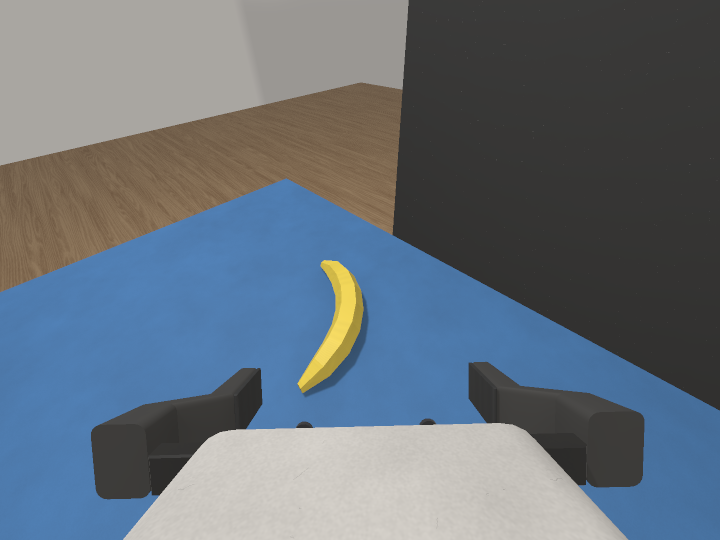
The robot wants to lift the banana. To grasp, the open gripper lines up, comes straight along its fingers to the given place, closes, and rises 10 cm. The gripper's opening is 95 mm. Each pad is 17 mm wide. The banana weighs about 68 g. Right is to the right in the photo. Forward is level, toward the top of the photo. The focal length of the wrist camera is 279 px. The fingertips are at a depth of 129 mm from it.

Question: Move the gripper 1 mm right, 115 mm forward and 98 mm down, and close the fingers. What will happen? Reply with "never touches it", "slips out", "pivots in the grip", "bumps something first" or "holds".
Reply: holds

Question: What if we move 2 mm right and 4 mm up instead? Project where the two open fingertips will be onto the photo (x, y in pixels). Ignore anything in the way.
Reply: (262, 381) and (474, 375)

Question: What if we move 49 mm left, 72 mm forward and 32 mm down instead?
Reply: (232, 308) and (362, 304)
